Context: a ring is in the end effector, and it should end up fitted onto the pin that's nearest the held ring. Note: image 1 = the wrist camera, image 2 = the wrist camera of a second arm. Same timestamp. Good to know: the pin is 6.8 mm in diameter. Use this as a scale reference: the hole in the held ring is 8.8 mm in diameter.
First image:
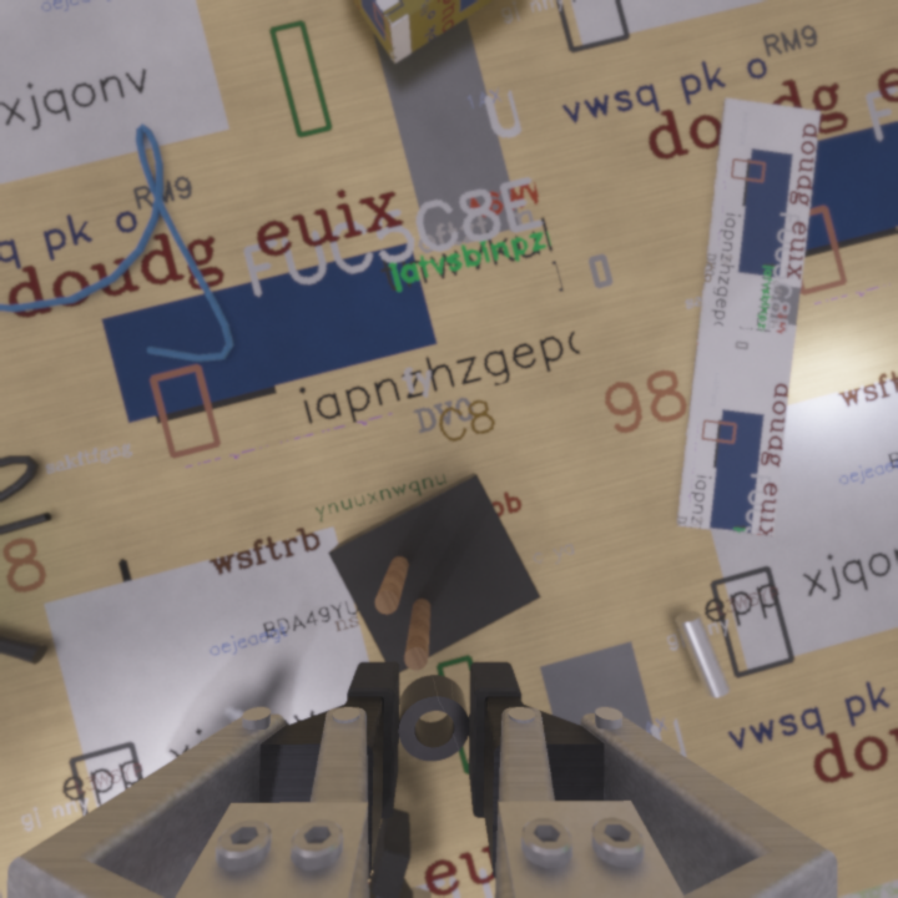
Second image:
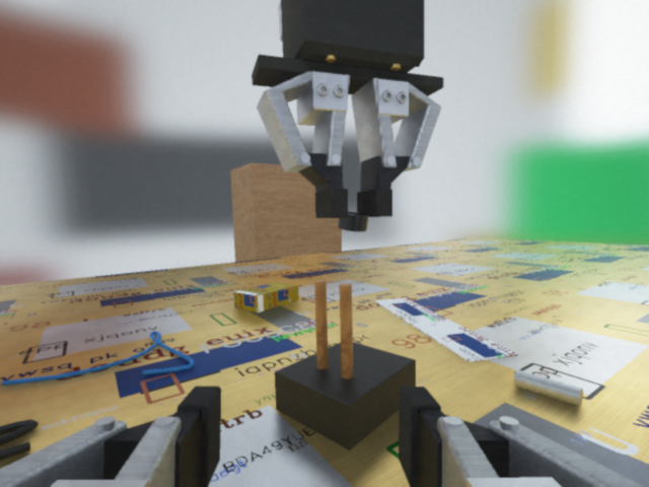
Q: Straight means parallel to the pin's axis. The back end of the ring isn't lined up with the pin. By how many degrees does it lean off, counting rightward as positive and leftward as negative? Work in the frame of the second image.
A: +8°
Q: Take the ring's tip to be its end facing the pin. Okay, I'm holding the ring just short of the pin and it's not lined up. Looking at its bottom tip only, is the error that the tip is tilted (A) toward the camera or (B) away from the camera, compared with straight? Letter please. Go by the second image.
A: B
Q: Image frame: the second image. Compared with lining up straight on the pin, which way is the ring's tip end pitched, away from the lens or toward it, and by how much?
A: Away from the lens, 7°
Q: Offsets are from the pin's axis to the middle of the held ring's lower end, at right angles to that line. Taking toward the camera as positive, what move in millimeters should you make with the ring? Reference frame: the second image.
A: 3 mm
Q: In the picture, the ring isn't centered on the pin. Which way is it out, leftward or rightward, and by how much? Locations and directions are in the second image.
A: Rightward, 4 mm
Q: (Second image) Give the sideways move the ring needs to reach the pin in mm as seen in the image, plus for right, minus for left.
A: -4 mm
